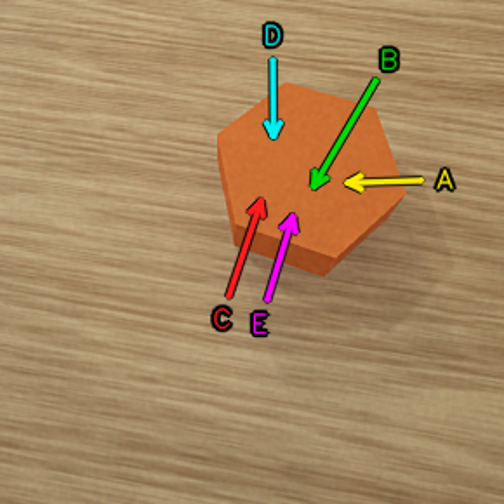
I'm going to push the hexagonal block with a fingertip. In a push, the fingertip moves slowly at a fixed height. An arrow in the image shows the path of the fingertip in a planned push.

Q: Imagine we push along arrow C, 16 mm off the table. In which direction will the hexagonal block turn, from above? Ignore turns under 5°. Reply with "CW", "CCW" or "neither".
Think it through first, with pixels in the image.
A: The push goes from (228, 296) to (261, 201).
In the image, it goes mostly up.
The center of mass is at (304, 177).
The push's line passes left of the center of mass.
Pushing up, left of the center of mass, turns it clockwise.
Answer: CW
